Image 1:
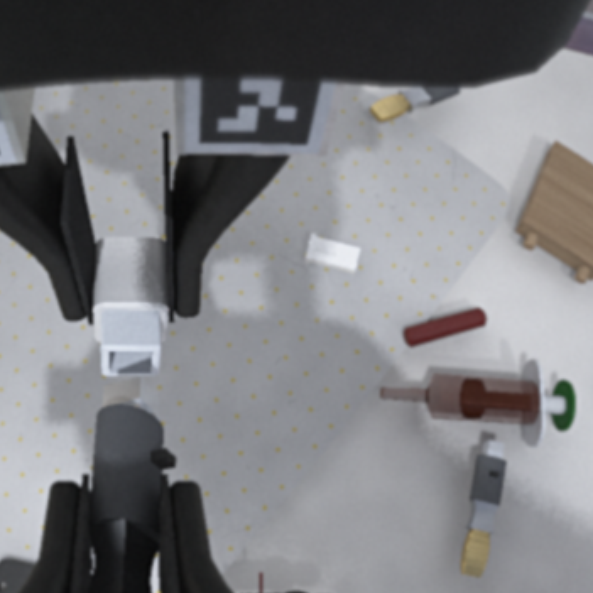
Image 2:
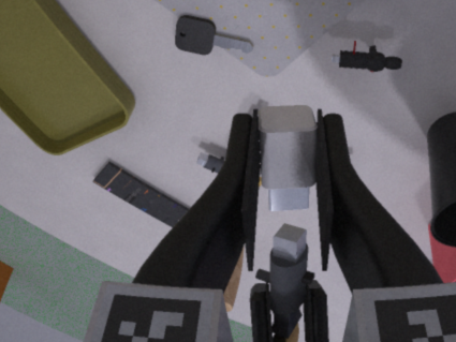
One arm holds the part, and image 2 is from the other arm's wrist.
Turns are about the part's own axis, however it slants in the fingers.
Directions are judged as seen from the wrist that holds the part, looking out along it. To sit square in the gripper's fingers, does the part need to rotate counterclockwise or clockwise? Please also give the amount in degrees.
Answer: 29.1° clockwise

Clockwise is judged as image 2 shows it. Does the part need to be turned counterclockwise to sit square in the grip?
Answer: Yes
